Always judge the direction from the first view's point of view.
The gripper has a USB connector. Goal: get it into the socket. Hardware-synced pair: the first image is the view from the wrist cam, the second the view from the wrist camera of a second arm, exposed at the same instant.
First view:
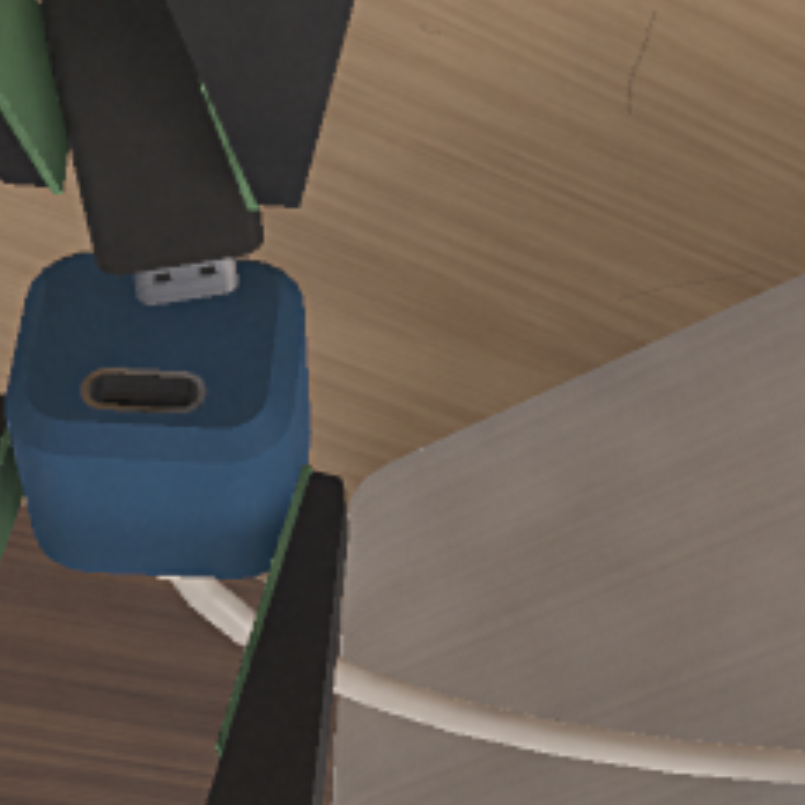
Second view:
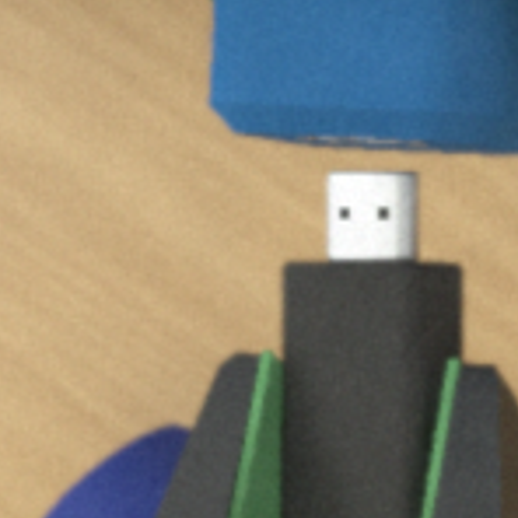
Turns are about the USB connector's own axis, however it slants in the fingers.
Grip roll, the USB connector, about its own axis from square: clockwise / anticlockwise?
anticlockwise
